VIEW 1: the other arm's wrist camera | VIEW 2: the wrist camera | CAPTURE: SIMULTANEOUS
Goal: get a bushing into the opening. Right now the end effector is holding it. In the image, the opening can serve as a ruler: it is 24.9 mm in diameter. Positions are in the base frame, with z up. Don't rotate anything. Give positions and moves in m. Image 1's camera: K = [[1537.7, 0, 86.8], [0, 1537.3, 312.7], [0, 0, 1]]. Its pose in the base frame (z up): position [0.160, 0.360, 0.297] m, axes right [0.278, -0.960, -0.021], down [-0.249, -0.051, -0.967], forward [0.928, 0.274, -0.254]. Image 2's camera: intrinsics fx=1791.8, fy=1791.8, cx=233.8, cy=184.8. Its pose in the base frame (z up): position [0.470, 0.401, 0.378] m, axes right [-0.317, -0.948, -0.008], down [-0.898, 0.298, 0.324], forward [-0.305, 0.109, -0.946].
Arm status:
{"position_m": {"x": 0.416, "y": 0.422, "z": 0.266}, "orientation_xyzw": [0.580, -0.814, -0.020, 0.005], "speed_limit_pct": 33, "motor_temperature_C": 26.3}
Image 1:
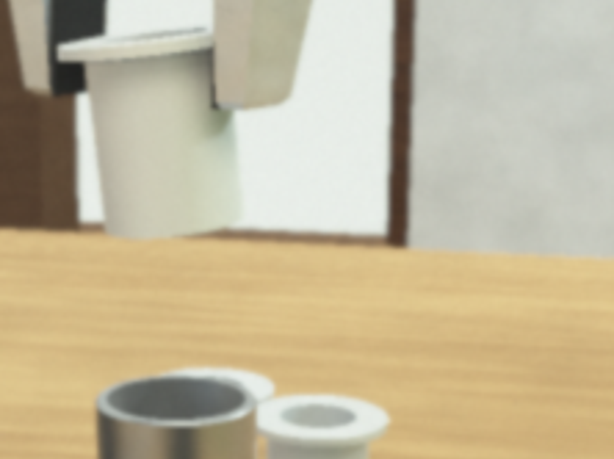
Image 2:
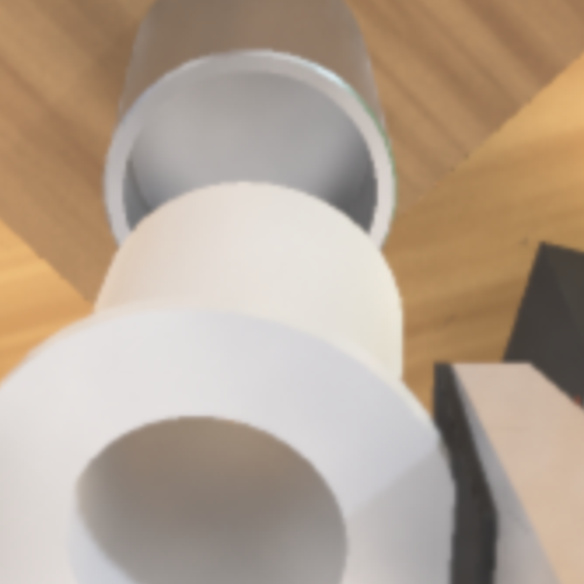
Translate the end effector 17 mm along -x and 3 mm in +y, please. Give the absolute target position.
{"x": 0.399, "y": 0.425, "z": 0.266}
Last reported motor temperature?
26.3 C
